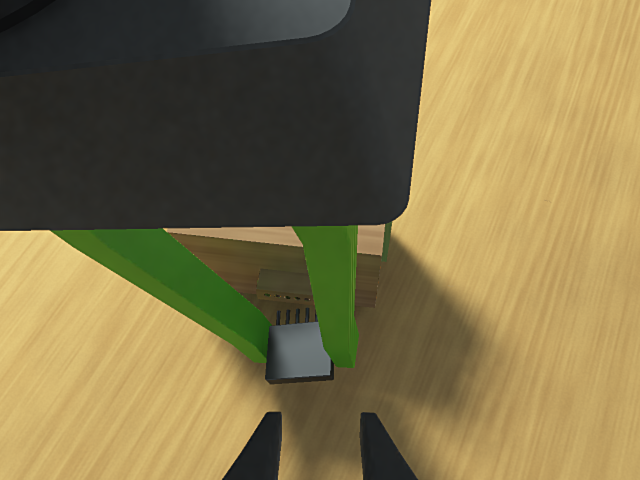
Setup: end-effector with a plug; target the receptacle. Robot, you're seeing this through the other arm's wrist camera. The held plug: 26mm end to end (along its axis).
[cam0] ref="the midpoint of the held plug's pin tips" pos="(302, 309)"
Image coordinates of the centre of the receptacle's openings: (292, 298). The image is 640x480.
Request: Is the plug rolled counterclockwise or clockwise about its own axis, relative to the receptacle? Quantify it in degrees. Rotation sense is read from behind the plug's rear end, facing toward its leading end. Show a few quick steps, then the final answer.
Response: Across its leading end, its midline runs from (277, 311) to (328, 306)
Matched to the receptacle, that would run from (276, 308) to (329, 309)
So it's rolled about 15° counterclockwise
=> Counterclockwise, 15°

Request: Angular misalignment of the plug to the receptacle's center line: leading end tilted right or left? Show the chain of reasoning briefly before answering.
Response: Leading end at (302, 309)
20 mm back along its center line: (300, 364)
If it were straight, that would be at (293, 363)
The difference has a component of 6.1 px right
At about 3.04 px/mm, that's 6.1 / 3.04 = 2.0 mm
Its rear end leans asin(2.0 / 20) = 6° that way, so its leading end points left
=> Left
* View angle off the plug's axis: 64°
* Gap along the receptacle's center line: 3.7 mm
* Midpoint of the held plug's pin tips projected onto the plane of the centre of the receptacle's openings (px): (304, 299)
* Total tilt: 6°
